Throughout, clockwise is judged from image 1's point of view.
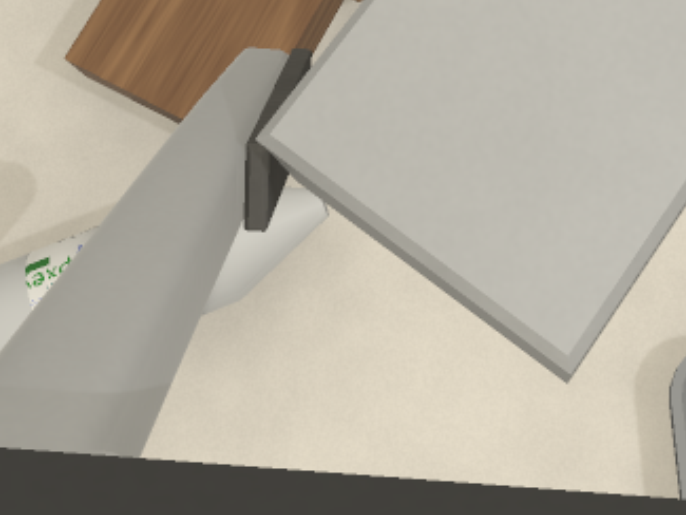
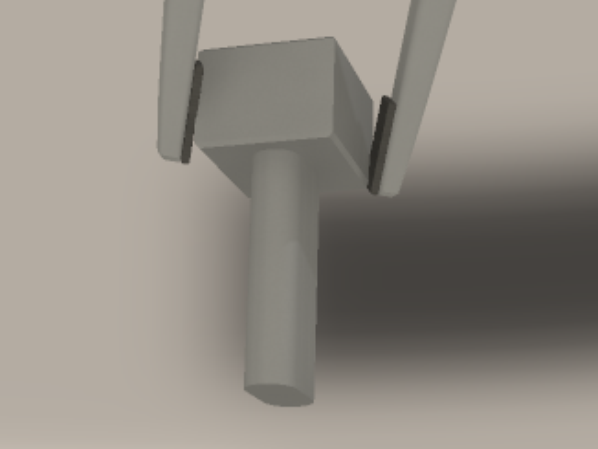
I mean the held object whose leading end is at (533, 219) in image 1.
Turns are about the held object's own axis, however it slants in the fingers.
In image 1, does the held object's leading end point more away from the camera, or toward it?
away

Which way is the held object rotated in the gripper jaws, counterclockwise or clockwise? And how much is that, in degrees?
clockwise, 31°
